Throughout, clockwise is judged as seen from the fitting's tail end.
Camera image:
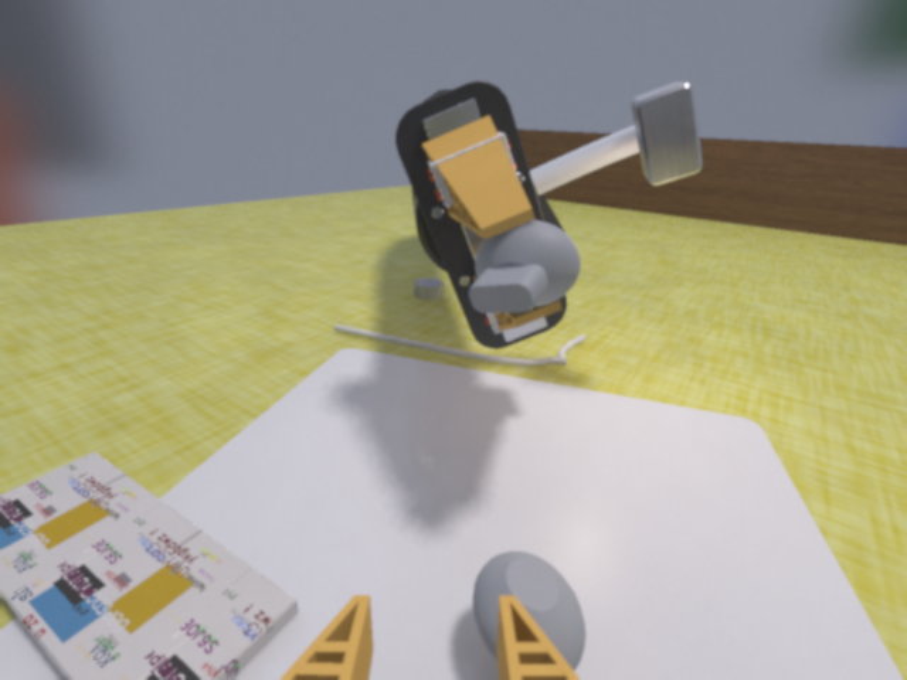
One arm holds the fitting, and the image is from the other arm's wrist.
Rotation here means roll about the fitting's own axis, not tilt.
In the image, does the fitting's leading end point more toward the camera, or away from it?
toward
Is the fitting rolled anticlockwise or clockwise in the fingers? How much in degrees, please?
anticlockwise, 4 degrees
